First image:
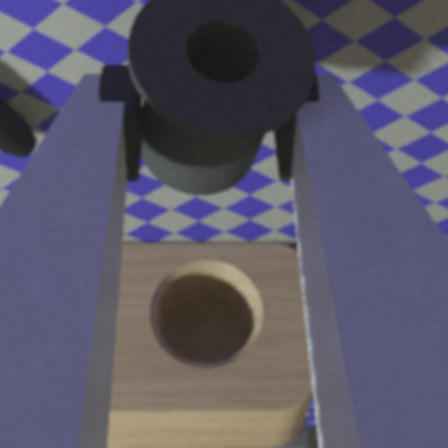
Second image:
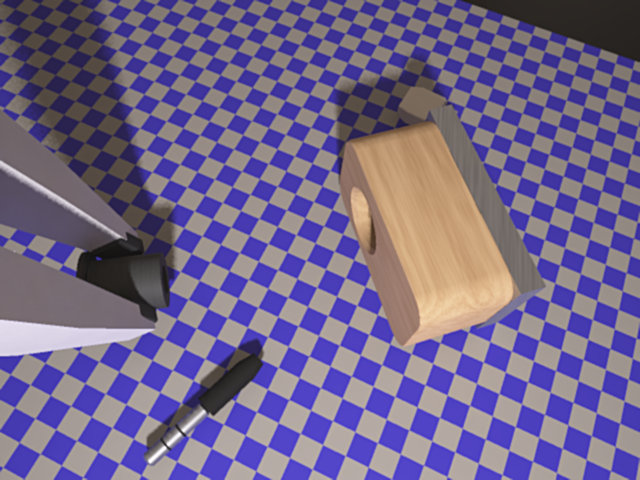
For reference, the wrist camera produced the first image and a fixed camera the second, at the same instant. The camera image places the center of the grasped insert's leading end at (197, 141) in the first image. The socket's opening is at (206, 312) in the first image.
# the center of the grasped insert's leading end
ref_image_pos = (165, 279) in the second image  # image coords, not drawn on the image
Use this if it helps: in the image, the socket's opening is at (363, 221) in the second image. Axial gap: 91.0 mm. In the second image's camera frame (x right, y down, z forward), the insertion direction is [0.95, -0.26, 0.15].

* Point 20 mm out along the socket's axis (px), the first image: (207, 284)
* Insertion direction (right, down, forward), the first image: [-0.02, 0.54, 0.84]
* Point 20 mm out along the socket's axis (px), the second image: (321, 232)
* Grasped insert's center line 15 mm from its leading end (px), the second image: (128, 284)
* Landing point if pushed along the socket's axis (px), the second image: (364, 226)
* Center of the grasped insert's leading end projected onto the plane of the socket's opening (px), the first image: (197, 311)
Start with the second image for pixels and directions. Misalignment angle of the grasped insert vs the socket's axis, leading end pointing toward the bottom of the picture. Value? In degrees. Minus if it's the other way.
+8
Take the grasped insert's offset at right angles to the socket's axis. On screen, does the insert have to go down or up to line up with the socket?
Up
